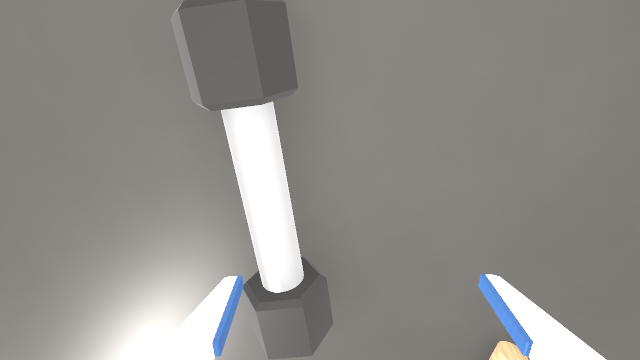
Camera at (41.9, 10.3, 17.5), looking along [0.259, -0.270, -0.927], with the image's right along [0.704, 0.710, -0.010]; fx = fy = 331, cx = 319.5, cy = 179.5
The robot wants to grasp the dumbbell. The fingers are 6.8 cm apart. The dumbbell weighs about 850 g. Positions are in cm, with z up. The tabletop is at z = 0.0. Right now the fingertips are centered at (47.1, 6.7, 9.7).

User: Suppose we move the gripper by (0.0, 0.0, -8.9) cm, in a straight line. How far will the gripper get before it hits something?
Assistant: About 6.5 cm

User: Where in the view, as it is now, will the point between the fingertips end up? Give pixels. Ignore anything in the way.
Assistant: (343, 171)

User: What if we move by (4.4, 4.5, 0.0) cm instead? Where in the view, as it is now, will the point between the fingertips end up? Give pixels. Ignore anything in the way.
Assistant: (580, 279)
